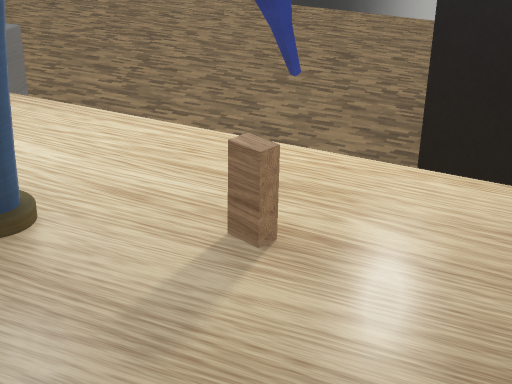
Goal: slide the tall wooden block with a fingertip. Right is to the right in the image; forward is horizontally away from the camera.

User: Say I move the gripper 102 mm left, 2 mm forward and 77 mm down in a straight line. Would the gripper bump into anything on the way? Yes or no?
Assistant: No
